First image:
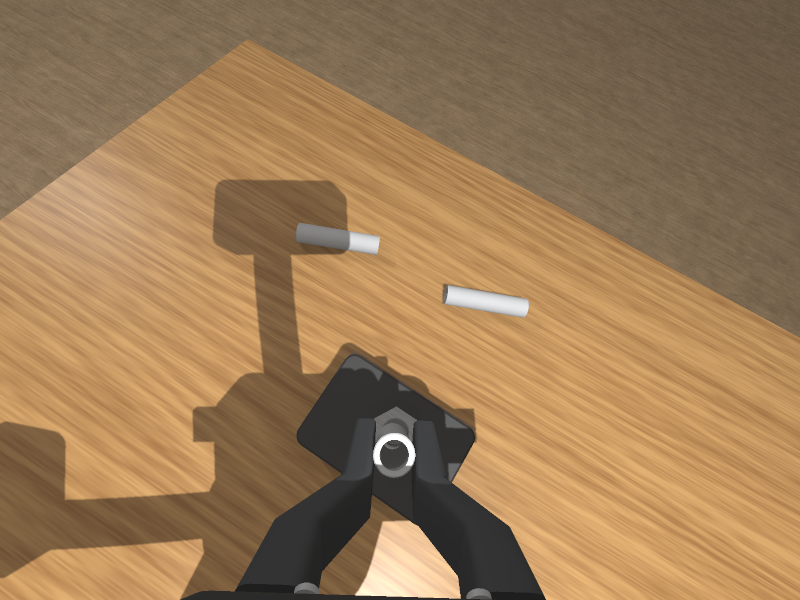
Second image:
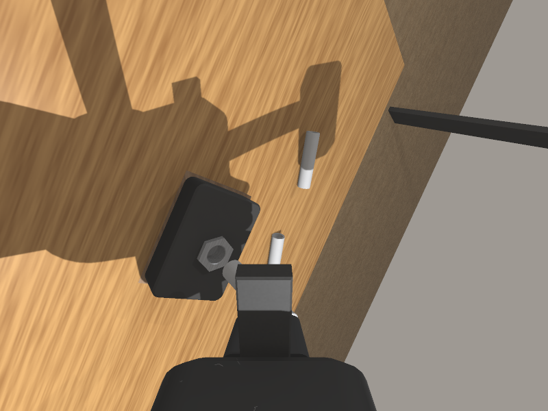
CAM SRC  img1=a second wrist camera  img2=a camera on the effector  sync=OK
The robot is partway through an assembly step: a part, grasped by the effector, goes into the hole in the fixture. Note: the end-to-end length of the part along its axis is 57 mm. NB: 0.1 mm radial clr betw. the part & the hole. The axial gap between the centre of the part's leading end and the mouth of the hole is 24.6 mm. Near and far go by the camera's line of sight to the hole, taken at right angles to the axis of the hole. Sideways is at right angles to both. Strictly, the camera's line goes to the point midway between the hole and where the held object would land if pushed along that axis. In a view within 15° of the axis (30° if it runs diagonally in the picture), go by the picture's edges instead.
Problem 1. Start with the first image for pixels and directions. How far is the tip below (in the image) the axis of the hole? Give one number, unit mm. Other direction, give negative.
0.6
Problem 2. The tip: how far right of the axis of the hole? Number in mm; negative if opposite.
-1.7
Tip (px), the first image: (392, 438)
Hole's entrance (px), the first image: (395, 432)
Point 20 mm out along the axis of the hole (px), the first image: (396, 436)
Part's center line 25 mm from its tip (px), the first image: (393, 444)
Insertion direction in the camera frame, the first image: [-0.03, 0.25, 0.97]
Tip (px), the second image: (232, 269)
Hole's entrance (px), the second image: (216, 254)
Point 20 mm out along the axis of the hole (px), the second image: (229, 268)
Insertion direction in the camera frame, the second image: [-0.59, -0.30, 0.75]
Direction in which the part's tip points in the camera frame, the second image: [-0.59, -0.30, 0.75]
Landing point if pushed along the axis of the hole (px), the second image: (215, 253)
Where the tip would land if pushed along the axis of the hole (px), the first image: (391, 434)
